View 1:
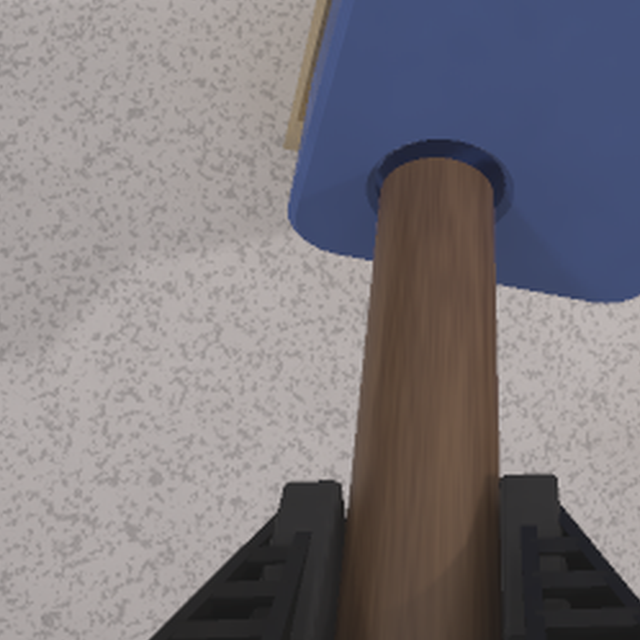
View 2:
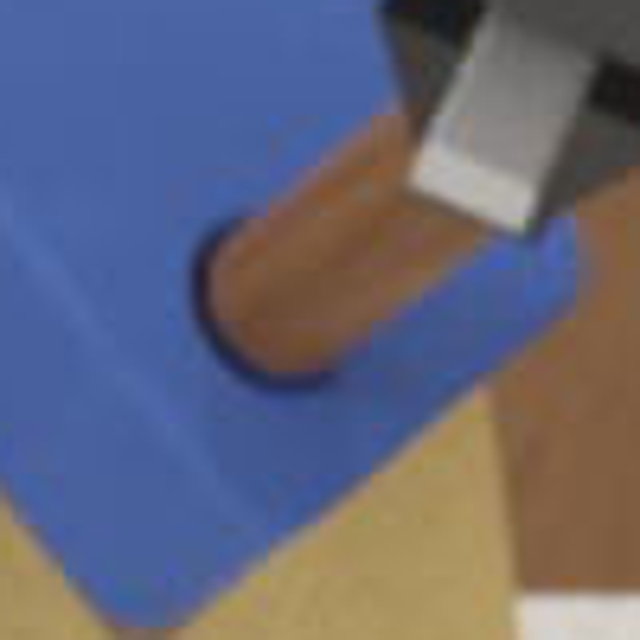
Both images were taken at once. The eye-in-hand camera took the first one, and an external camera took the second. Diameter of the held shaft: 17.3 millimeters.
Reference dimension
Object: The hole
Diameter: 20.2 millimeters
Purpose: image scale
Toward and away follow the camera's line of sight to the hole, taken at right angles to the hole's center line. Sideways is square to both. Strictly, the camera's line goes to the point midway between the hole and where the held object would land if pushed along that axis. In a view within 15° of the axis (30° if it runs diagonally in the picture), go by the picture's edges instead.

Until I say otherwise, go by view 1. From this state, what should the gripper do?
It's lined up and straight, so push it straight in.
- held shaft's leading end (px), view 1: (437, 197)
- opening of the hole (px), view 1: (440, 192)
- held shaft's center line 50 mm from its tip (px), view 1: (423, 533)
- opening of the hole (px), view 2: (277, 305)
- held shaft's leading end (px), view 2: (279, 302)
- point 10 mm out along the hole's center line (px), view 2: (324, 268)
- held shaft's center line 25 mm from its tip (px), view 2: (397, 208)
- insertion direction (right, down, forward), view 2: [-0.50, 0.41, 0.77]
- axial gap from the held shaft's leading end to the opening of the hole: 1.4 mm
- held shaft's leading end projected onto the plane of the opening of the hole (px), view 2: (273, 307)
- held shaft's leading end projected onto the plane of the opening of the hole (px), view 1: (437, 191)

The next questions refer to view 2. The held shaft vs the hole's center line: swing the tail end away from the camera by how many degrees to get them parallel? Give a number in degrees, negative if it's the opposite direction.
0.3

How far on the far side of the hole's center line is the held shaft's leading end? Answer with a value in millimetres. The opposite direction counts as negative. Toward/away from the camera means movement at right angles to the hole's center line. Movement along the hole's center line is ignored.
-0.6
